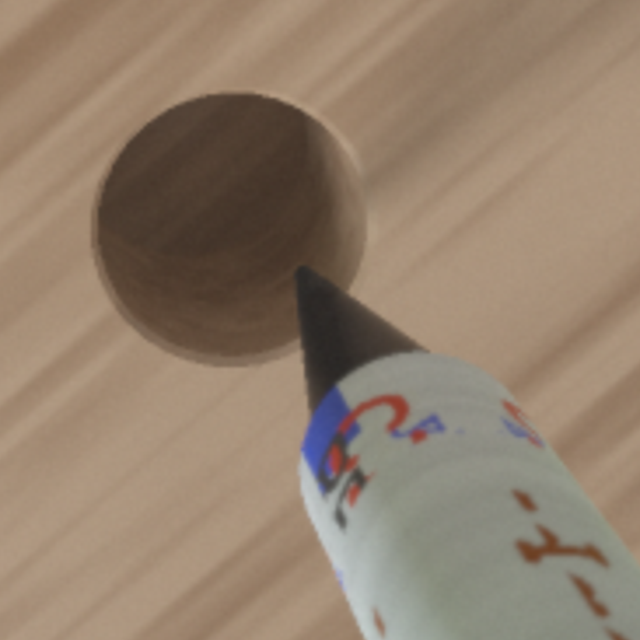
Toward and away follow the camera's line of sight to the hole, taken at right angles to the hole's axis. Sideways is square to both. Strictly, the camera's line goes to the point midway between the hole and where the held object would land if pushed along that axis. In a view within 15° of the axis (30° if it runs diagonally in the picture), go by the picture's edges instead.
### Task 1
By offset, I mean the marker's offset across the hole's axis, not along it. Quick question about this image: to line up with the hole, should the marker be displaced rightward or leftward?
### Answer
It should be displaced leftward.

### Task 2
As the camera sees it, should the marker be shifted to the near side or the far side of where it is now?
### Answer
the near side

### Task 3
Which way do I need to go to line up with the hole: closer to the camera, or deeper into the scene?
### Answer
Closer to the camera.

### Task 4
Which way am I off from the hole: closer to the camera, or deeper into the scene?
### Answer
Deeper into the scene.
